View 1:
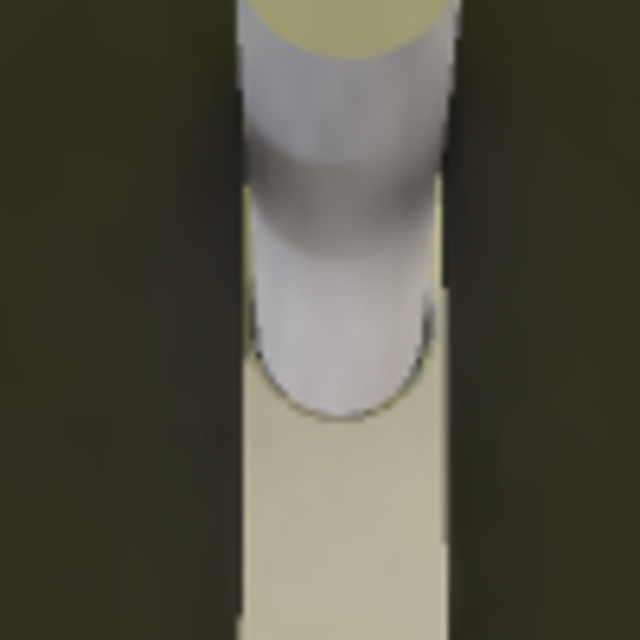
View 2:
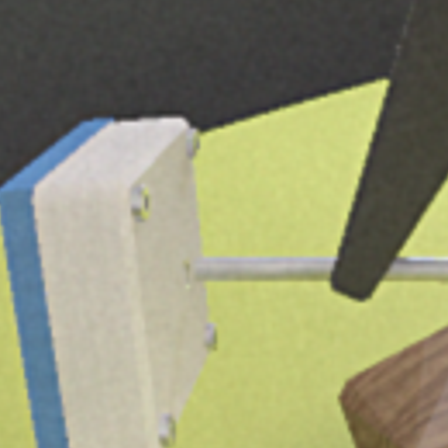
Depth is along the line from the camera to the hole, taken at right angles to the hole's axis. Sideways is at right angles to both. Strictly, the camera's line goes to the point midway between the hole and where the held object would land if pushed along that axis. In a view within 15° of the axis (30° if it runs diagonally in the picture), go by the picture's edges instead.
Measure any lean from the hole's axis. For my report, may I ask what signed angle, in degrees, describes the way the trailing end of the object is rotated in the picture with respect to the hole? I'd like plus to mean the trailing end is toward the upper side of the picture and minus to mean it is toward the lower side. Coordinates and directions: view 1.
+2°

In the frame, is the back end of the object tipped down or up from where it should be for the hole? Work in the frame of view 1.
up

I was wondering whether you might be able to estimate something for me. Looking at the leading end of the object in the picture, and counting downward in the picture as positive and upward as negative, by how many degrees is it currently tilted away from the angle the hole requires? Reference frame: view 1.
+2°
